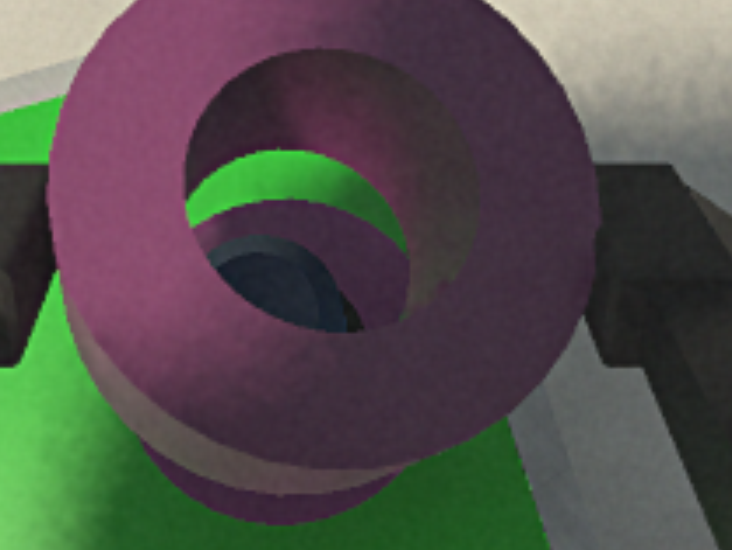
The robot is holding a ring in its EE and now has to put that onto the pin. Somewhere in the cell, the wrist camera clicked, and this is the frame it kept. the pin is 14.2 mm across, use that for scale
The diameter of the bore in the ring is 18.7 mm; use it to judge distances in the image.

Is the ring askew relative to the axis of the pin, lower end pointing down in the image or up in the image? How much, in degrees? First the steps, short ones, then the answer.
Lower end at (291, 262)
10 mm back along its center line: (313, 222)
If it were straight, that would be at (281, 232)
The difference has a component of 10.4 px up in the image
At about 14.29 px/mm, that's 10.4 / 14.29 = 0.7 mm
Its top leans asin(0.7 / 10) = 4° that way, so its lower end points down in the image
Final answer: Down, 4 deg

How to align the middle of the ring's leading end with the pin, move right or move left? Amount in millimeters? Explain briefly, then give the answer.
Lower end at (291, 262), pin at (256, 313)
Gap along the axis ≈ 6.9 mm
Pushed straight on, it lands at (297, 280)
Its miss has a component of 40.6 px right
Scale that way ≈ 12.12 px/mm
Offset = 40.6 / 12.12 = 3.3 mm
Final answer: Left, 3.3 mm

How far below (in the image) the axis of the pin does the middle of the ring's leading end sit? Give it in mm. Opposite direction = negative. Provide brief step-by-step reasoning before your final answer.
Lower end at (291, 262), pin at (256, 313)
Gap along the axis ≈ 6.9 mm
Pushed straight on, it lands at (297, 280)
Its miss has a component of 33.1 px up in the image
Scale that way ≈ 12.01 px/mm
Offset = 33.1 / 12.01 = 2.8 mm
Final answer: -2.8

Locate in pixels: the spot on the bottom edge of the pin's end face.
(255, 375)

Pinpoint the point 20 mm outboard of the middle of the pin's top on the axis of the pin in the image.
(226, 263)

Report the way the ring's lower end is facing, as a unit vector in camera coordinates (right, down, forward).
[-0.17, 0.32, 0.93]
